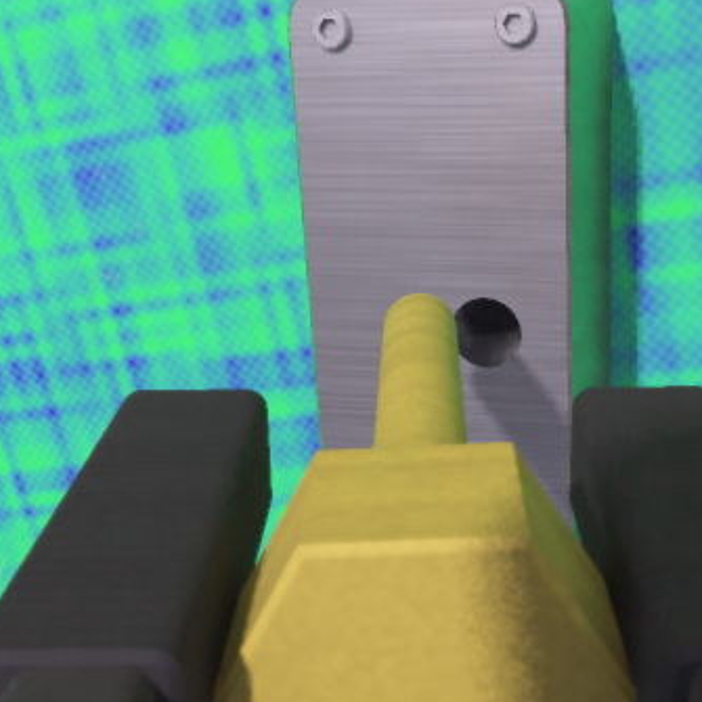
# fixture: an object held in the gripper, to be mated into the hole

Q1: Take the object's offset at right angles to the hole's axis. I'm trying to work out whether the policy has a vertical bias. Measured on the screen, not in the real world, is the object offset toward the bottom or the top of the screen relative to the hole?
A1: Top
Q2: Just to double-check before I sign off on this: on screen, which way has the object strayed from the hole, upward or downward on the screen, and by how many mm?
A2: Upward, 7 mm
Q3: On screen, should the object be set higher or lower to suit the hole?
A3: lower
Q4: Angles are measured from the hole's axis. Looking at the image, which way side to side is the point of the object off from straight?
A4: Left
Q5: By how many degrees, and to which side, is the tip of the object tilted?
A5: 16° to the left
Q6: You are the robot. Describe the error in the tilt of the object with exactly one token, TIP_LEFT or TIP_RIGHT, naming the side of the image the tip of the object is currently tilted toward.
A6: TIP_LEFT
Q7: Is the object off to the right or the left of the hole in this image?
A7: The left
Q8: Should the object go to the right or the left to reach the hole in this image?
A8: The right
